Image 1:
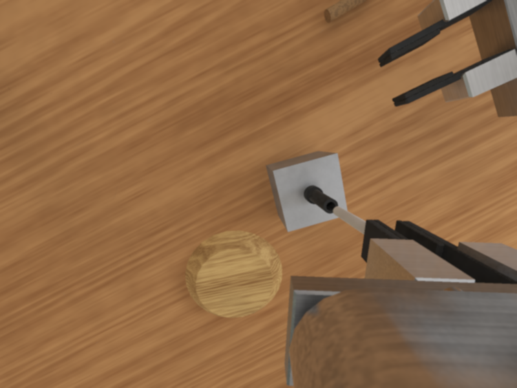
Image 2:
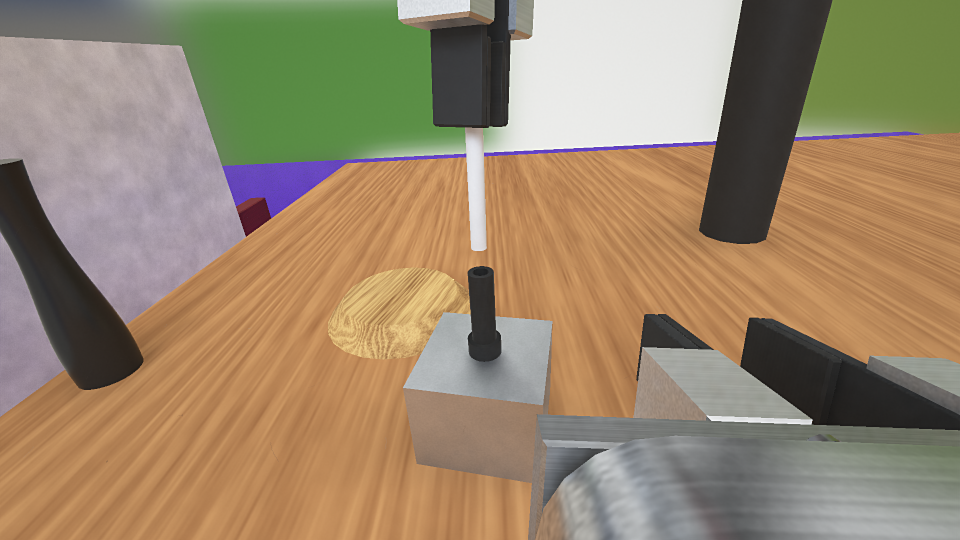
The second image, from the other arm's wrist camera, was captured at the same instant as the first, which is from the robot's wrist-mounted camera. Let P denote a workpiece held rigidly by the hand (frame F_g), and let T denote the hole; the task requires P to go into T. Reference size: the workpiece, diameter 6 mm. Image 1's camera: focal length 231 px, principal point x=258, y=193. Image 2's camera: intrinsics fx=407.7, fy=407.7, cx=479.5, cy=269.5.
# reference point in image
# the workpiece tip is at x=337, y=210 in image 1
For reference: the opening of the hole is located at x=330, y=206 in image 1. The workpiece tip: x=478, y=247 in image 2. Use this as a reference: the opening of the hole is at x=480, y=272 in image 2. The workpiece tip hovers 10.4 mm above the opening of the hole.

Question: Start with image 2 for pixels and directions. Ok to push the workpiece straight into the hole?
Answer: Yes. It's lined up and straight, so push it straight in.
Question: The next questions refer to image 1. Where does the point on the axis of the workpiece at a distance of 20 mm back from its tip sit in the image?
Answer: x=353, y=220
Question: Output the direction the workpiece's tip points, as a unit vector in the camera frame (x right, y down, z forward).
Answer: [-0.11, -0.20, 0.97]
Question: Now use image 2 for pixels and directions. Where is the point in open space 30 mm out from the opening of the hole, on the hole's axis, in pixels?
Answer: x=476, y=198
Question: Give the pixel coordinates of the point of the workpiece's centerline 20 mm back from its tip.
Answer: x=476, y=197
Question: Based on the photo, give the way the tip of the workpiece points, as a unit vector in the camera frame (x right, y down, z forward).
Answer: [0.04, 0.88, 0.47]
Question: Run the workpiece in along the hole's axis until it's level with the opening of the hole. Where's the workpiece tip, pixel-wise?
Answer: x=480, y=272
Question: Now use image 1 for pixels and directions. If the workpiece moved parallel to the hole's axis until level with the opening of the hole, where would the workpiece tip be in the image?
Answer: x=330, y=206
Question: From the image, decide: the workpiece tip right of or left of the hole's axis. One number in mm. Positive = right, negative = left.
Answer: 0.1
